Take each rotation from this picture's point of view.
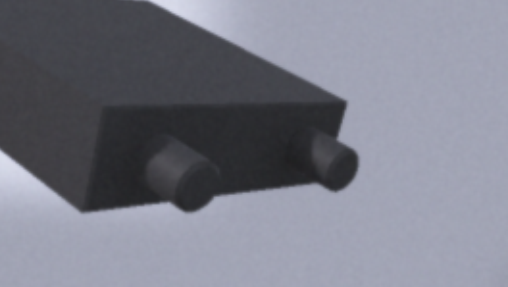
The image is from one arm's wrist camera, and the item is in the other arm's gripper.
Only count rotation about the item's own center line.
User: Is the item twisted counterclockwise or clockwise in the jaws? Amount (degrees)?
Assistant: counterclockwise, 7 degrees

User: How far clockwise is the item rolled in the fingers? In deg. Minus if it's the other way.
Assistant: -7
